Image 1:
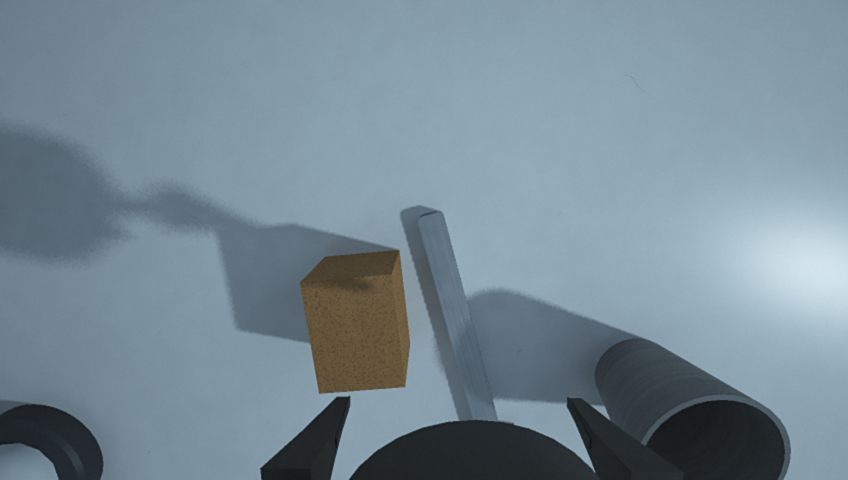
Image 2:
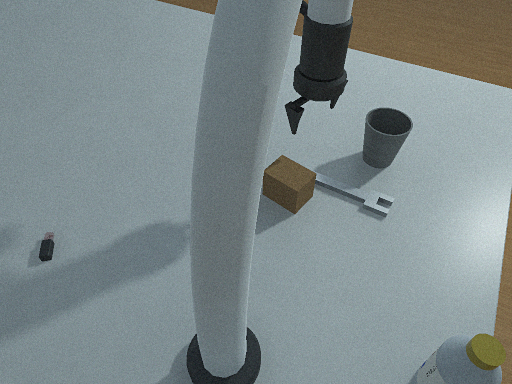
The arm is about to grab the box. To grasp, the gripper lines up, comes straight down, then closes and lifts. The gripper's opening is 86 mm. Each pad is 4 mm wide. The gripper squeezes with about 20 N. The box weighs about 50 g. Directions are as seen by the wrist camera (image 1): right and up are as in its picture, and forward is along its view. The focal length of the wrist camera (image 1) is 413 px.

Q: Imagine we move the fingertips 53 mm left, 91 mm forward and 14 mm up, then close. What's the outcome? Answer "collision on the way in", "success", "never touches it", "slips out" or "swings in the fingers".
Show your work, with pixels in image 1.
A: Open fingertips: (290, 320) and (429, 321)
Their height above the table: 35 mm
Way in: clear.
The fingers overlap it by 21 mm from their tips.
Width at the pads: 51 mm
Once gripped, the pads press on it about 5° from head-on.
Weight: about 50 g
Center of mass: (362, 316), 4 mm horizontally from the middle of where it's gripped
The pads can hold that.
Answer: success
